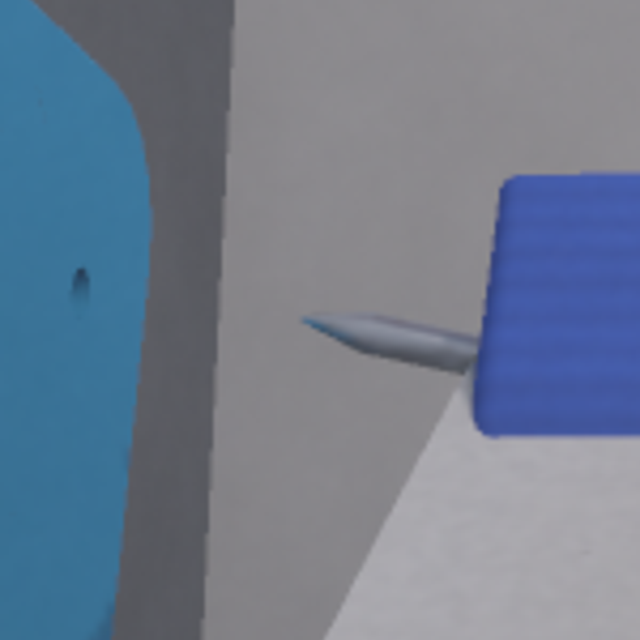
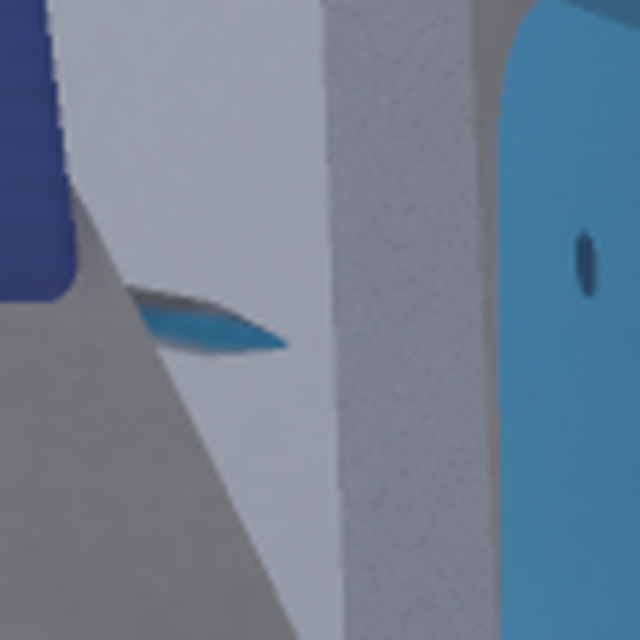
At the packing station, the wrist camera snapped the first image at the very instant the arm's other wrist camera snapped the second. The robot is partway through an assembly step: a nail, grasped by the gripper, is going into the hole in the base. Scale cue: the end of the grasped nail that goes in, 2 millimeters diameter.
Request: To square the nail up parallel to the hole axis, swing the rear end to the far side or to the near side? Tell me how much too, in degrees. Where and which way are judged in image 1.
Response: near side, 12 deg
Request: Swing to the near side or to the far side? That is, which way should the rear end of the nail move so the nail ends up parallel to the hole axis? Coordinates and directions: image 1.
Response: near side
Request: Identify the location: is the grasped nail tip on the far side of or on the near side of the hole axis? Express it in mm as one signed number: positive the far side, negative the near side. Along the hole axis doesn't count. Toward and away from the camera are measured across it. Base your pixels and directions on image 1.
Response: -3
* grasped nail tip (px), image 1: (302, 318)
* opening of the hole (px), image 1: (80, 293)
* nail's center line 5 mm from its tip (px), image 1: (407, 341)
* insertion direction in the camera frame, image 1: [-1.00, 0.01, 0.03]
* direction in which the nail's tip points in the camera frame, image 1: [-0.96, -0.24, -0.14]
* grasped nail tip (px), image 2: (286, 345)
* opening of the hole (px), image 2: (586, 264)
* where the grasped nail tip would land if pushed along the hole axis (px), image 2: (603, 342)
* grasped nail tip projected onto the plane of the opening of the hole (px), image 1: (57, 320)
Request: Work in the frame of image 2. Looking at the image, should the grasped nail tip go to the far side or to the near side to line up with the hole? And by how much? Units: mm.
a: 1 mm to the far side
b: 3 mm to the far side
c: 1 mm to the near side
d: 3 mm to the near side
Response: a
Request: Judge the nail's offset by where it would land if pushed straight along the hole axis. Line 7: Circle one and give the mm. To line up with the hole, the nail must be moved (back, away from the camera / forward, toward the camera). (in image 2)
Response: Back, away from the camera, 1 mm
